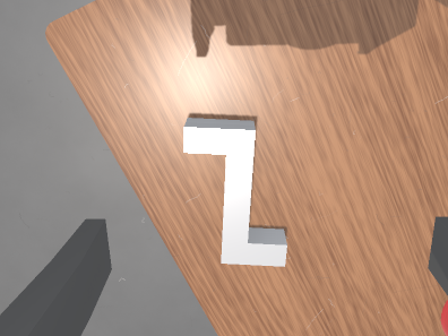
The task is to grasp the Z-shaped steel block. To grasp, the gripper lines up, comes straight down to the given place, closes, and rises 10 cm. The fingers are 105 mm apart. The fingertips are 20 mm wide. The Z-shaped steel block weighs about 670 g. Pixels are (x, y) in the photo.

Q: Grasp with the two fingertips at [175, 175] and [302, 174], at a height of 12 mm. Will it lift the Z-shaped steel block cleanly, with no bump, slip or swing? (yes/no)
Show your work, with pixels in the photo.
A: Way in: clear.
The fingers overlap it by 9 mm from their tips.
Width at the pads: 22 mm
Once gripped, the pads press on it head-on.
Weight: about 670 g
Center of mass: [237, 193], 18 mm horizontally from the middle of where it's gripped
The pads can hold that.
Answer: yes
